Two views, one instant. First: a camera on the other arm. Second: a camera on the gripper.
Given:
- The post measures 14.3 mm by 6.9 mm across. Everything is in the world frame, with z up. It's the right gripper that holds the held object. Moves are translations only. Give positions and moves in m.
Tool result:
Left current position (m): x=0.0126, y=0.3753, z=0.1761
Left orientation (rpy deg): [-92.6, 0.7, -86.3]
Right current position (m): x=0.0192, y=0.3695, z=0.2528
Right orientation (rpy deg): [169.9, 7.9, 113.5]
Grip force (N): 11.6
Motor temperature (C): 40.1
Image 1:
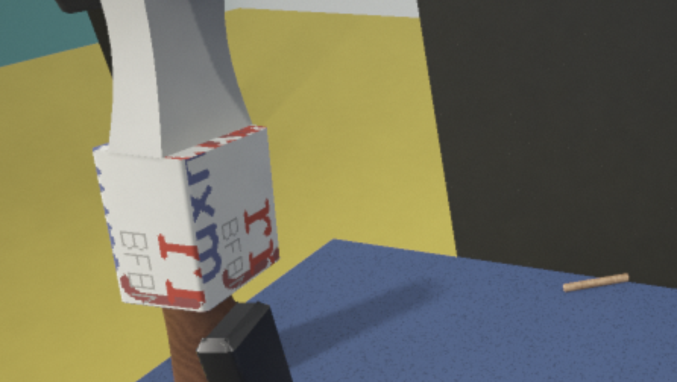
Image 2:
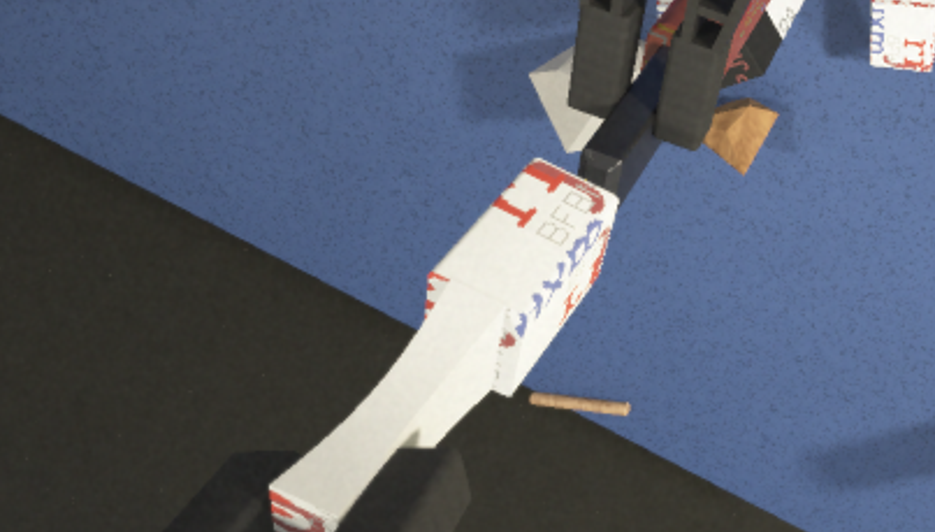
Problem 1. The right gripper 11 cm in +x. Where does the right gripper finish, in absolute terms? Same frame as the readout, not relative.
x=0.1292, y=0.3695, z=0.2528
